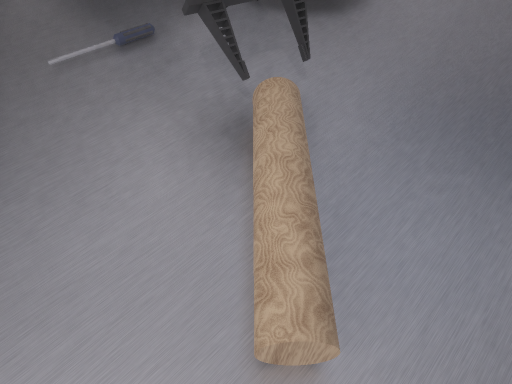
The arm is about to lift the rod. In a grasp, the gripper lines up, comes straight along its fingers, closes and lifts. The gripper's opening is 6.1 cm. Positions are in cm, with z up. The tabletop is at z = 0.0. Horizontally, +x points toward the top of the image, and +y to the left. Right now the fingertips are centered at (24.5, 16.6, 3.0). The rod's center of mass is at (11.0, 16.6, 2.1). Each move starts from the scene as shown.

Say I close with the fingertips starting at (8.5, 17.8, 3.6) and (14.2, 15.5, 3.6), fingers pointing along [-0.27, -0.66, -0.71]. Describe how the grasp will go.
A finger hits the rod on the way in.

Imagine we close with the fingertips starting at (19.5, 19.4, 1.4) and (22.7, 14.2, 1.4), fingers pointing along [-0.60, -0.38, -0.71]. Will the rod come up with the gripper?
No.

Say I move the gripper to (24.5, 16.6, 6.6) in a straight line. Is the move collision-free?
Yes.

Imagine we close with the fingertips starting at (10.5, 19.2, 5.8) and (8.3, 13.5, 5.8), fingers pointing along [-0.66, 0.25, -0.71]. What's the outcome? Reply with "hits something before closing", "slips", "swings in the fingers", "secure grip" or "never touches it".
never touches it

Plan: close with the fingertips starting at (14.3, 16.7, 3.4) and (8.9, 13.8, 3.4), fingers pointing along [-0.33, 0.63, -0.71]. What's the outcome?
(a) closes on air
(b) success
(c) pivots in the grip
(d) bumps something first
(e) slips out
d

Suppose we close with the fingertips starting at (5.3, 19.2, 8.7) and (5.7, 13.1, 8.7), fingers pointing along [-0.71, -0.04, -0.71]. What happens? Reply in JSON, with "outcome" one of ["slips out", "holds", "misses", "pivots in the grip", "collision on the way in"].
{"outcome": "misses"}

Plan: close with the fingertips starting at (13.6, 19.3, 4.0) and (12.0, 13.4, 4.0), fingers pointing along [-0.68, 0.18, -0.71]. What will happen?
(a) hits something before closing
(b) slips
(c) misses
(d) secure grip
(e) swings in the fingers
b

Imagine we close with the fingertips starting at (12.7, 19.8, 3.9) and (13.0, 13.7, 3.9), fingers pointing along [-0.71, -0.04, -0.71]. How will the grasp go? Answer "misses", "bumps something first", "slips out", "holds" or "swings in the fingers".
slips out

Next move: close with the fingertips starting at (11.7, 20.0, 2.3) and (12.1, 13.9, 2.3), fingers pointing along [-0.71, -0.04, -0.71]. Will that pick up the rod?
Yes

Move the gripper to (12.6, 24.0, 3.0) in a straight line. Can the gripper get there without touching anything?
No

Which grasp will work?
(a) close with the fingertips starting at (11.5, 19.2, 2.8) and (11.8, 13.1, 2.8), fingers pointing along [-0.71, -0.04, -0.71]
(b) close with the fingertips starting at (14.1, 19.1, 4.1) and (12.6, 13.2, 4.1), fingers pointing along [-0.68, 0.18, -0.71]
(a)

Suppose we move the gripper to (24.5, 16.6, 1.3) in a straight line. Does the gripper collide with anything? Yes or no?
No

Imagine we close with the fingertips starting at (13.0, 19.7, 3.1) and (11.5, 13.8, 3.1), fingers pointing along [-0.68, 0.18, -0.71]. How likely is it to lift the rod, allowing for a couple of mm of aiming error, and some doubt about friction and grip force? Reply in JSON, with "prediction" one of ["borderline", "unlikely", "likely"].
{"prediction": "borderline"}
